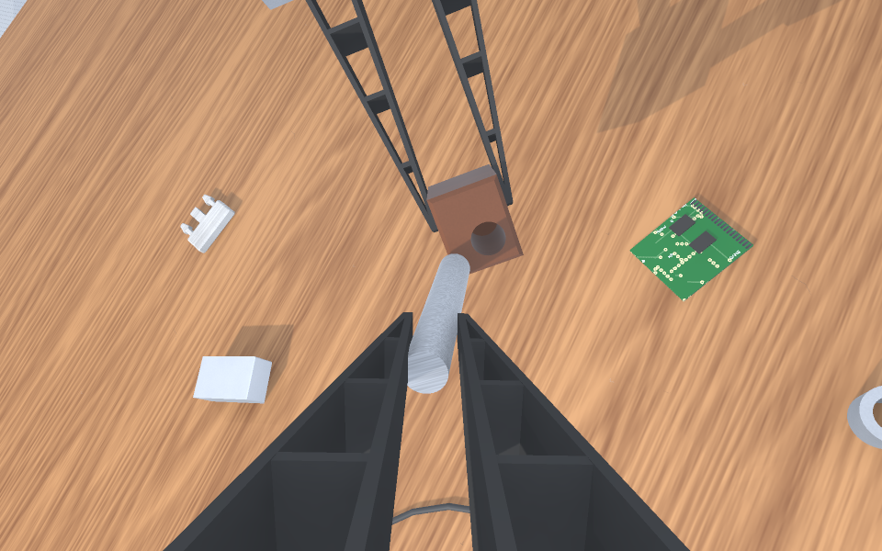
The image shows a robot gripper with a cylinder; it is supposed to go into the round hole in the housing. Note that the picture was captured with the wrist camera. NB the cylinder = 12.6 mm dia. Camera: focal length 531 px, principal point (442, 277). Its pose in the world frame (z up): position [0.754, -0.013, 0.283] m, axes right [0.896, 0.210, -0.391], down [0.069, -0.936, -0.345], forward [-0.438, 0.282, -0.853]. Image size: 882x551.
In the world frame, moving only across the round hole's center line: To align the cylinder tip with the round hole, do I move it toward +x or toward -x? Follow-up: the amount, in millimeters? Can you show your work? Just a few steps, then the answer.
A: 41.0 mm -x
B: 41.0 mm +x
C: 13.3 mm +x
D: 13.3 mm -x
Move to the right ≈ 16.0 mm, along [0.89, 0.38, -0.26]
Move further from the camera ≈ -8.5 mm, along [0.11, -0.73, -0.67]
x: 16.0 × 0.89 + -8.5 × 0.11 = 13.3 mm
Final answer: C

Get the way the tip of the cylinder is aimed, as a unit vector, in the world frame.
[-0.33, 0.61, -0.72]

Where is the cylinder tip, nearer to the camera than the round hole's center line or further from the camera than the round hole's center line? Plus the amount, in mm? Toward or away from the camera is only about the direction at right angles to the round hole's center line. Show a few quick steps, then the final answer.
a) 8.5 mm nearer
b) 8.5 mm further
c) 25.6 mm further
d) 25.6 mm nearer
Tip at (454, 268), round hole at (488, 238)
Gap along the axis ≈ 3.4 mm
Pushed straight in, it lands at (454, 265)
Its miss has a component of 19.6 px further from the camera
Scale that way ≈ 2.31 px/mm
Offset = 19.6 / 2.31 = 8.5 mm
Final answer: b

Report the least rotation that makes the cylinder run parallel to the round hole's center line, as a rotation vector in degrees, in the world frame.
[-1, 5, 5]

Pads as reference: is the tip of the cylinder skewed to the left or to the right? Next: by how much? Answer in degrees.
right, 7°

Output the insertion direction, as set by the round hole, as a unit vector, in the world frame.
[-0.44, 0.57, -0.69]
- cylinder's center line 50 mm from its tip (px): (440, 319)
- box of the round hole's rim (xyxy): [470, 221, 505, 255]
